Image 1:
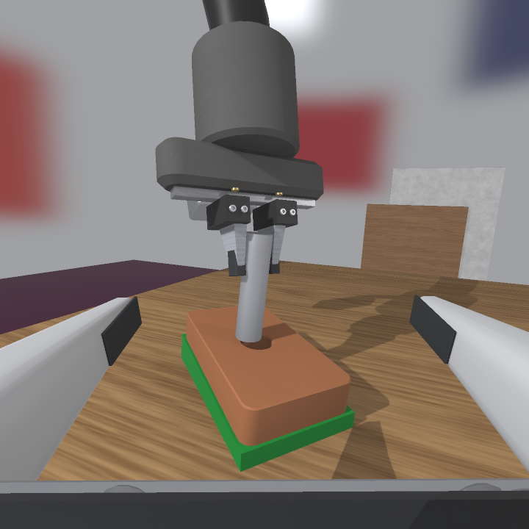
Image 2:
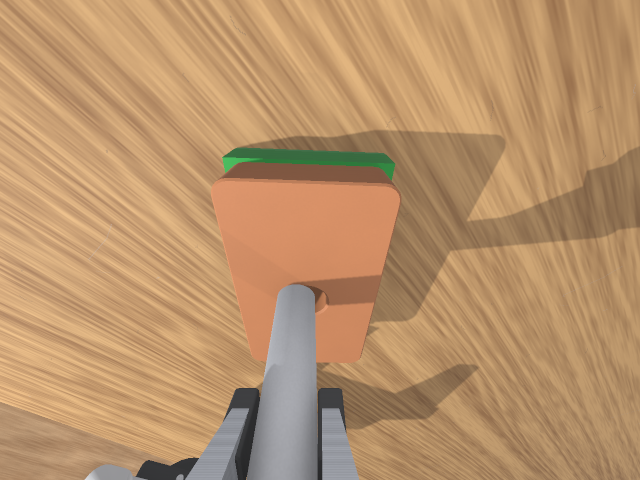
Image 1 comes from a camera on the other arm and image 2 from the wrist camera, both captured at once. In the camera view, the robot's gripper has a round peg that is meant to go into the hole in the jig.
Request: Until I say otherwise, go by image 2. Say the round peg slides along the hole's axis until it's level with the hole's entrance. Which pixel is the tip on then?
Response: [296, 295]
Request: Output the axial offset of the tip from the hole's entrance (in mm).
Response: 1.7
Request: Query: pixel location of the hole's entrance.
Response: [305, 302]
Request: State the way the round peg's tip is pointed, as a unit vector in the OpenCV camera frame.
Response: [-0.03, -0.53, 0.85]
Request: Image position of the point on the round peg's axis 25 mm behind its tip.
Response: [293, 343]
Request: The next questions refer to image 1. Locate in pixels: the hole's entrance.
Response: [257, 340]
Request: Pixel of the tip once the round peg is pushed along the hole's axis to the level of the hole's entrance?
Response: [248, 338]
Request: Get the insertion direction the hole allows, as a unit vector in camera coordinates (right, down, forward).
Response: [-0.10, 0.97, 0.23]
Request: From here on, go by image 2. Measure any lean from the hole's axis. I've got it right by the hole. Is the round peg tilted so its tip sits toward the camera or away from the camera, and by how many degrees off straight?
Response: Tip away from the camera, 2°
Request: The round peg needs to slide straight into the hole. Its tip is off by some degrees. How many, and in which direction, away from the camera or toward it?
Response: 2 degrees, away from the camera.
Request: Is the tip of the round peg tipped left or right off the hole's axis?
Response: Left
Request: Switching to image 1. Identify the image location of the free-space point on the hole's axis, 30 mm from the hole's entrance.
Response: [260, 302]
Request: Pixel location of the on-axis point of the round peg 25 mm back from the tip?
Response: [251, 304]
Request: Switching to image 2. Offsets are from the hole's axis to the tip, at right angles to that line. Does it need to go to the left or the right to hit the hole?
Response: right
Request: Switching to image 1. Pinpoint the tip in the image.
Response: [248, 336]
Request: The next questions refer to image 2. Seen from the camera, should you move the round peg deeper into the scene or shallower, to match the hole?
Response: Deeper
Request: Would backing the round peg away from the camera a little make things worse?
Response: No
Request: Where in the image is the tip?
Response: [296, 298]
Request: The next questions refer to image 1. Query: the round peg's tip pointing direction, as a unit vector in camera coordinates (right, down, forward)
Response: [-0.11, 0.98, 0.19]
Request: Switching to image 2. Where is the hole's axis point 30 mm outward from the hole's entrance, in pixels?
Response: [302, 358]
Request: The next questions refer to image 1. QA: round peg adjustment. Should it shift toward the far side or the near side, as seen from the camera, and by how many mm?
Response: Near side, 2.1 mm
